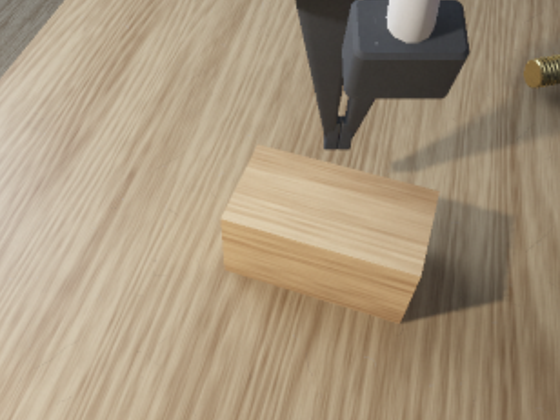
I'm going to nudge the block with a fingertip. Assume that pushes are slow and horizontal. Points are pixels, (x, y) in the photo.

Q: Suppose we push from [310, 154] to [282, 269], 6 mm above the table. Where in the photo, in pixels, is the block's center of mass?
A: [327, 232]

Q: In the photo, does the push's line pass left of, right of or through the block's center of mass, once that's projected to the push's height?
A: Left of it

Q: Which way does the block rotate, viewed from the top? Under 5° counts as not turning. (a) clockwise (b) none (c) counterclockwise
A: c
